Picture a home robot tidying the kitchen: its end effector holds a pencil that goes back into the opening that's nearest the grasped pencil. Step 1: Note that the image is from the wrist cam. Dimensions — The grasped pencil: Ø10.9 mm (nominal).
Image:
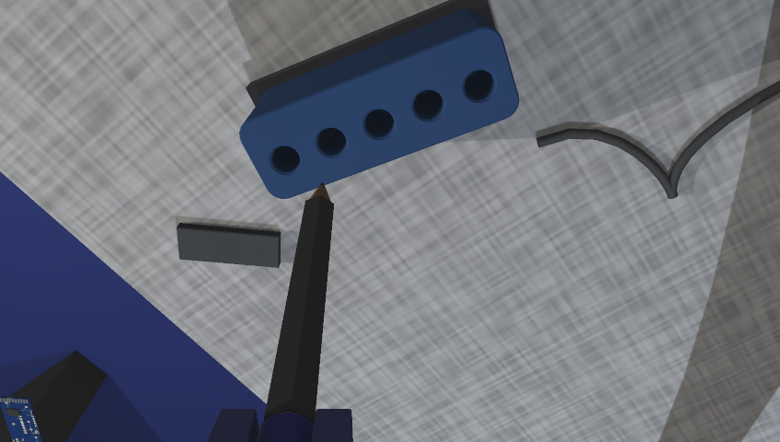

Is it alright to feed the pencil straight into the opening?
Not yet. Tilt the pencil's tail end 3° left, pivoting on its leading end. Then guide it straight in.
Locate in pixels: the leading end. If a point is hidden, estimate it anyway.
[322, 183]
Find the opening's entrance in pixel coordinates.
[331, 142]
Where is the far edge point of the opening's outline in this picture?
[328, 155]
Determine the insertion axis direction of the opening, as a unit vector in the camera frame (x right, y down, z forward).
[0.00, -0.47, 0.88]
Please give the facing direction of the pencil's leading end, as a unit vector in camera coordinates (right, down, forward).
[-0.04, -0.49, 0.87]
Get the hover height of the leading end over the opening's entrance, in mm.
43.1
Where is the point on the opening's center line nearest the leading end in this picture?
[321, 183]
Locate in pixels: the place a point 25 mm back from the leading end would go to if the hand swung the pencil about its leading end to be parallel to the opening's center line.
[314, 216]
